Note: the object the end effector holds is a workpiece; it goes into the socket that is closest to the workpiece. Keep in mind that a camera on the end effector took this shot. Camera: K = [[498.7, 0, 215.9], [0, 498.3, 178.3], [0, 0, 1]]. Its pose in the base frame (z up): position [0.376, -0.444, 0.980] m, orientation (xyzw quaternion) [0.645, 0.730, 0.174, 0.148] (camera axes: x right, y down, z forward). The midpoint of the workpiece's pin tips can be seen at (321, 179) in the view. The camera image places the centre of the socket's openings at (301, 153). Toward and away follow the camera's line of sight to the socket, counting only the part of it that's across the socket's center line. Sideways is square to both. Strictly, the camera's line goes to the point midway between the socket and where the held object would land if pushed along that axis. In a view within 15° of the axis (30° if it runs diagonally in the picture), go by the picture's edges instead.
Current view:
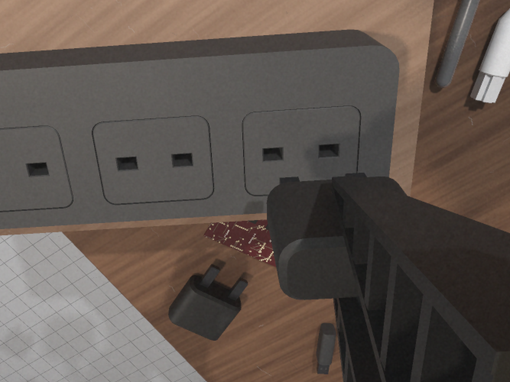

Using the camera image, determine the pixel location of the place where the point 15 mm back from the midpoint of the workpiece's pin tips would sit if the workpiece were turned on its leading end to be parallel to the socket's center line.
(330, 201)
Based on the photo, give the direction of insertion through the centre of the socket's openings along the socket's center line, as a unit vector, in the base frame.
[0.00, 0.00, -1.00]
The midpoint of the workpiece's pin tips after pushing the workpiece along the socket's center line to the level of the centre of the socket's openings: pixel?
(306, 145)
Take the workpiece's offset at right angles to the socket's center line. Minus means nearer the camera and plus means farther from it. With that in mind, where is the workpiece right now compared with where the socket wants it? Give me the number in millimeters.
-2 mm
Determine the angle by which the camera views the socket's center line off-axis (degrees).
25.4
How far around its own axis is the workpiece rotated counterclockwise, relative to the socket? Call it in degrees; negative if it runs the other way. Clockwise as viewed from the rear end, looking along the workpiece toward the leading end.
0.0
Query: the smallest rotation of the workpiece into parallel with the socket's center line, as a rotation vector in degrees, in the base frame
[0, 0, 0]
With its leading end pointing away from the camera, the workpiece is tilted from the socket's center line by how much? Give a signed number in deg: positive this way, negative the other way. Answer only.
0.0
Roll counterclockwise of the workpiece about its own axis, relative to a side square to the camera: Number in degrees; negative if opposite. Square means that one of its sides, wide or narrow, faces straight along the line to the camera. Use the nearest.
-22.2
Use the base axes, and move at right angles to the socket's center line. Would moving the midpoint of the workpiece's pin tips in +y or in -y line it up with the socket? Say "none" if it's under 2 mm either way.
none
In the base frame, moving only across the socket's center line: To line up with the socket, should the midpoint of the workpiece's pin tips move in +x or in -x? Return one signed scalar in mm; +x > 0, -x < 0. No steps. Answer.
3
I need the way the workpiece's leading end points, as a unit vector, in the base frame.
[0.00, 0.00, -1.00]
